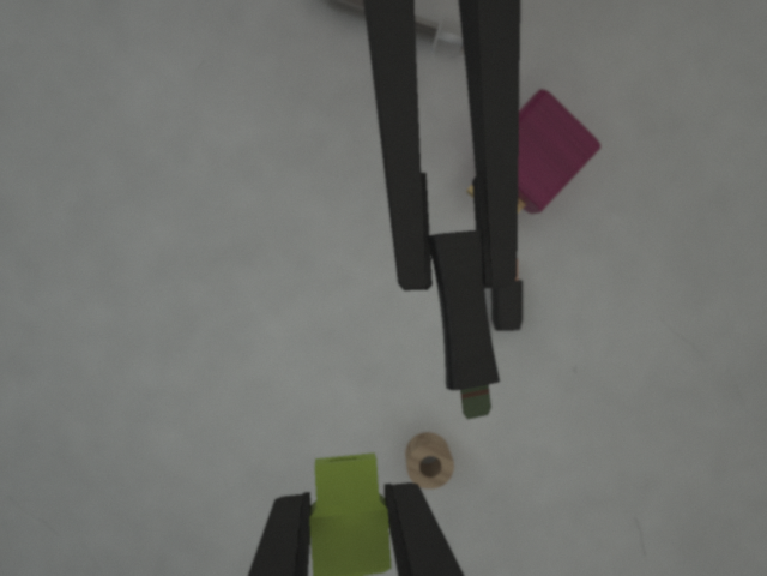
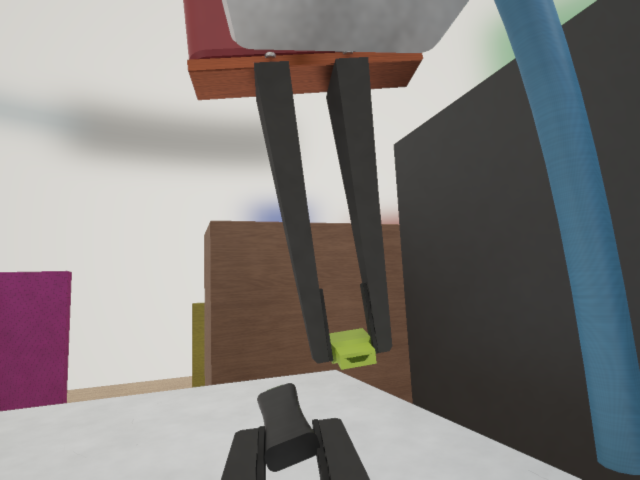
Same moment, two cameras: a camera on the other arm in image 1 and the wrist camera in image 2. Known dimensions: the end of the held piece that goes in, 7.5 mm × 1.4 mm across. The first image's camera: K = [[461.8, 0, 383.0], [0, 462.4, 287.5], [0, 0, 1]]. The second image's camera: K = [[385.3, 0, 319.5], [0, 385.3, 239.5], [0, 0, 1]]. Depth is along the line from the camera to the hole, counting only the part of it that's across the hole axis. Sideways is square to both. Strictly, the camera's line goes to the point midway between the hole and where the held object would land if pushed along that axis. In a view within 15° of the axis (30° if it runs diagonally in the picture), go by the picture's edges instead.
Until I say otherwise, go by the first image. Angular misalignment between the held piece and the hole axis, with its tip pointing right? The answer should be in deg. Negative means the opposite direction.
3
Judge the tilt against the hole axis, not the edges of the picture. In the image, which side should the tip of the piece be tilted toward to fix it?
Left
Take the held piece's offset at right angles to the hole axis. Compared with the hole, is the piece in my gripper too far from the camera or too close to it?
It's too far from the camera.
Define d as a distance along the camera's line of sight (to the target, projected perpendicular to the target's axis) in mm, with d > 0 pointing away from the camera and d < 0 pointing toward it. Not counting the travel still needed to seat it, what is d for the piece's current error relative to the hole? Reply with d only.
7.2
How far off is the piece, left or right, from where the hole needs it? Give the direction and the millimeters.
31.1 mm right
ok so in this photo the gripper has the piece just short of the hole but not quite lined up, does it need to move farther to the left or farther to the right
farther to the left
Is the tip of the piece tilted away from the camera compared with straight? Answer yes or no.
yes
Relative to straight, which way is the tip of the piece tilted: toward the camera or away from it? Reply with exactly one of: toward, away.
away
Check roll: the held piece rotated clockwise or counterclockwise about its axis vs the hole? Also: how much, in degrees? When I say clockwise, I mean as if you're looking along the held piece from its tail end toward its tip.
counterclockwise, 9°
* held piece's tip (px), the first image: [476, 416]
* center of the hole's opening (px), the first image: [345, 458]
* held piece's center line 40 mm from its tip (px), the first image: [456, 250]
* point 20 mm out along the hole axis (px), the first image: [339, 368]
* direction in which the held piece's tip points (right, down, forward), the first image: [0.12, 0.99, 0.00]
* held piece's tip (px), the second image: [275, 388]
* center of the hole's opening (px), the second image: [358, 359]
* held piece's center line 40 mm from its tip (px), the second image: [290, 443]
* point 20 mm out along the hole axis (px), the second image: [374, 382]
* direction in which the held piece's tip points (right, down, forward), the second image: [-0.21, 0.04, 0.98]
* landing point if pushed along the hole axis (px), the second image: [274, 381]
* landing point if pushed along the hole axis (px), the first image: [479, 442]
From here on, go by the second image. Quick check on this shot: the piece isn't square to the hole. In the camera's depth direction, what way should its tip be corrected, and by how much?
Toward the camera, 4°
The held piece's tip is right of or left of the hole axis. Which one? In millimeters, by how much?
left, 31.4 mm
